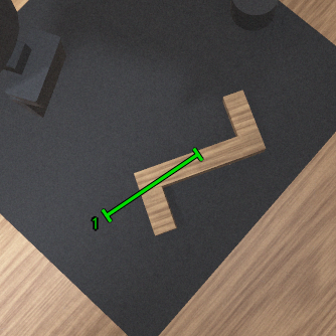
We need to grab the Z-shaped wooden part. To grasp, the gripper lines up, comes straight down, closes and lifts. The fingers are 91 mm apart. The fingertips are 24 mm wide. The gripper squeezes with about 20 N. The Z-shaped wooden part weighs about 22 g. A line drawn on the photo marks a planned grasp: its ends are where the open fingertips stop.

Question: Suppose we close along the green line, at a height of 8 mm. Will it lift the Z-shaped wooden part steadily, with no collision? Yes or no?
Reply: No
